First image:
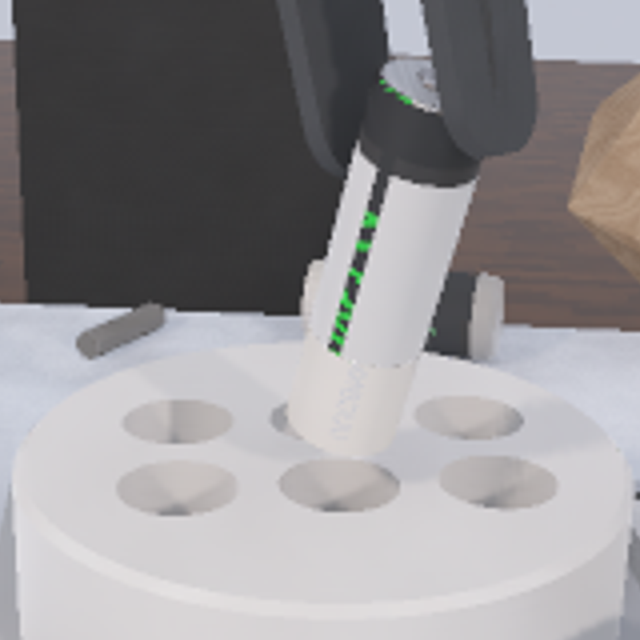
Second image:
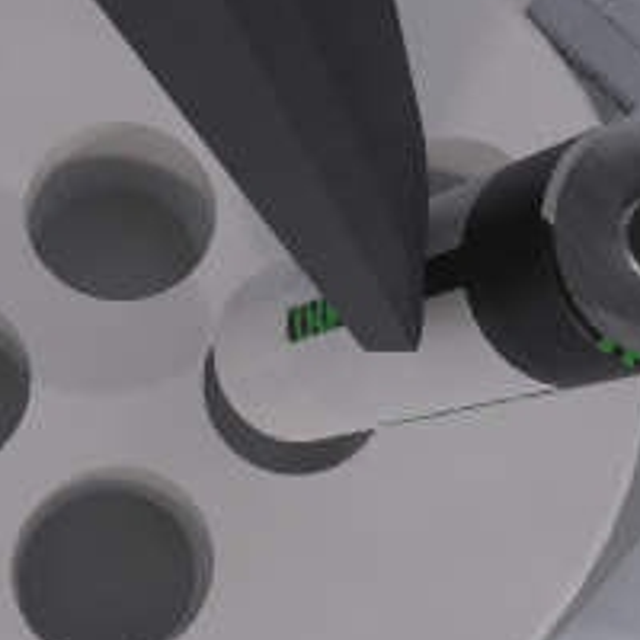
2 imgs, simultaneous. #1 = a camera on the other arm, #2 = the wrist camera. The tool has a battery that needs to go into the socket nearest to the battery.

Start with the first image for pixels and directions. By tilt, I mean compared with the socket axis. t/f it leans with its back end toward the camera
true

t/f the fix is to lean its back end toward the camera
false

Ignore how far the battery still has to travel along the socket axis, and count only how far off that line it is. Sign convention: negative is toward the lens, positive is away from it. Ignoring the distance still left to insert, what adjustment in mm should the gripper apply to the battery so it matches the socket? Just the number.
-2.2

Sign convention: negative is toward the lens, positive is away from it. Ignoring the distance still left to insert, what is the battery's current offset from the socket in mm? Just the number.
2.2

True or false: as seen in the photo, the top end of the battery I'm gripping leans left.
False
